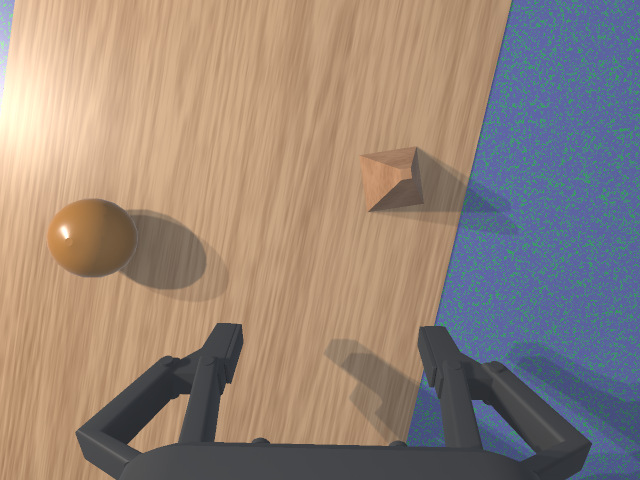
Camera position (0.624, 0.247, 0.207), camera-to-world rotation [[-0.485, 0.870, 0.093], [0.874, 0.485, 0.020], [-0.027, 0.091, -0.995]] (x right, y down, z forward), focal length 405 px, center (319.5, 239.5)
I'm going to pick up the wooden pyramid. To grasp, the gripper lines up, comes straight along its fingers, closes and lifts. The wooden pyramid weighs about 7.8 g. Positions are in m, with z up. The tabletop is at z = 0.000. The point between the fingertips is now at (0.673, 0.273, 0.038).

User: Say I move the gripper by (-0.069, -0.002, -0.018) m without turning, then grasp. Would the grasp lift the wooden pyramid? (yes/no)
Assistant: yes

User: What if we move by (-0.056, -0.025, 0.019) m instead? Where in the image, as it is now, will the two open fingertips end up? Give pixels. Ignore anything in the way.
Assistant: (243, 188) and (448, 189)

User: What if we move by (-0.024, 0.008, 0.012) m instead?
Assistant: (283, 301) and (474, 303)
